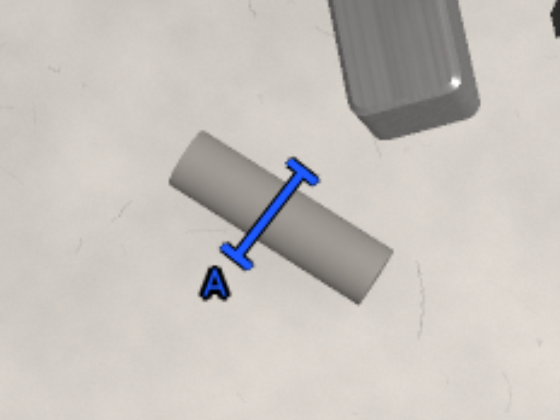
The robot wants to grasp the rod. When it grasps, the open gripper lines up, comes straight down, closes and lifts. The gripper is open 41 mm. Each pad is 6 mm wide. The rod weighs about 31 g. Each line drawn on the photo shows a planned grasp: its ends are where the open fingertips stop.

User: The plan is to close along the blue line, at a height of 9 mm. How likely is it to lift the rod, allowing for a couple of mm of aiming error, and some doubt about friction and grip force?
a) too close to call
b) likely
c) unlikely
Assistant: b
